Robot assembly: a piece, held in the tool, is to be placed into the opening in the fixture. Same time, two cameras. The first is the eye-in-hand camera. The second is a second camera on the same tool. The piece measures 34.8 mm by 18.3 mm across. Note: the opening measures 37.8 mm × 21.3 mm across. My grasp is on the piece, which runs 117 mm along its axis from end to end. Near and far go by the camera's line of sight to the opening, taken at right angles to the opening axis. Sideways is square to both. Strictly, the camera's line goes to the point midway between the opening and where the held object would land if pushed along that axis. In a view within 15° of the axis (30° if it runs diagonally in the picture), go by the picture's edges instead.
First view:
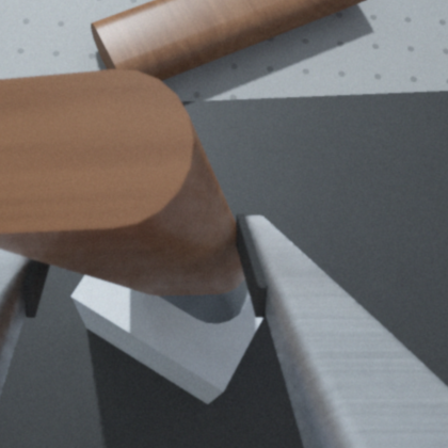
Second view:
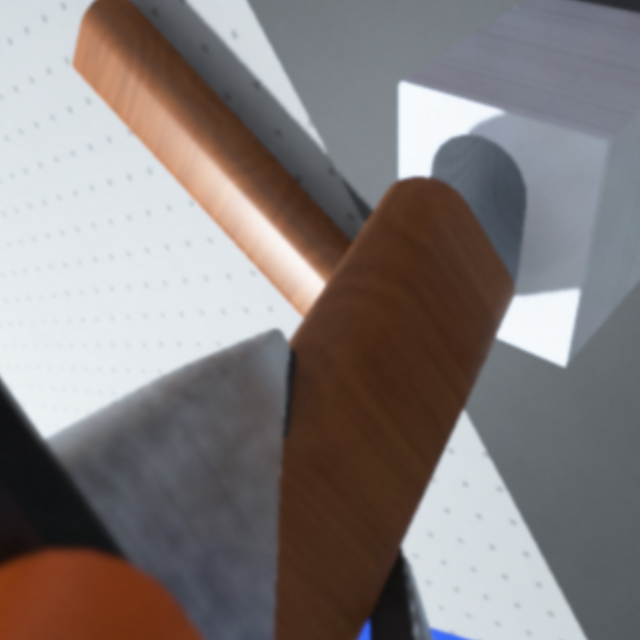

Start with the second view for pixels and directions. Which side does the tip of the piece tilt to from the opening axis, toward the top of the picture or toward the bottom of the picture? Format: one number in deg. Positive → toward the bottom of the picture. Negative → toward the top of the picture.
-14

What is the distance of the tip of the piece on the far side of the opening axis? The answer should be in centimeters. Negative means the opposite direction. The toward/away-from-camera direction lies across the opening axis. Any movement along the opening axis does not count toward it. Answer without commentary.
0.10

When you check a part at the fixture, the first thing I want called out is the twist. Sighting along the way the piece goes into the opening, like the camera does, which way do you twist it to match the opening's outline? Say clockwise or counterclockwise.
clockwise

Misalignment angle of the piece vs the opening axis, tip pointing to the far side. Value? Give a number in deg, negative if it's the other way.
4

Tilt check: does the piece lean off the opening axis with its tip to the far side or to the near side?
Far side
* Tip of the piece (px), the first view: (186, 261)
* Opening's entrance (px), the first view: (188, 271)
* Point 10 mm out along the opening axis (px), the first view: (190, 262)
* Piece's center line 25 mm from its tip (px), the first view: (172, 250)
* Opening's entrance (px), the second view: (473, 224)
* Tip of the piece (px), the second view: (449, 251)
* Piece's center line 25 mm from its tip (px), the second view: (401, 338)
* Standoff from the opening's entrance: 0.88 cm
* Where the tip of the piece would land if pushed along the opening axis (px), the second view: (473, 229)
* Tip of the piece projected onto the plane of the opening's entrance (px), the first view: (185, 269)
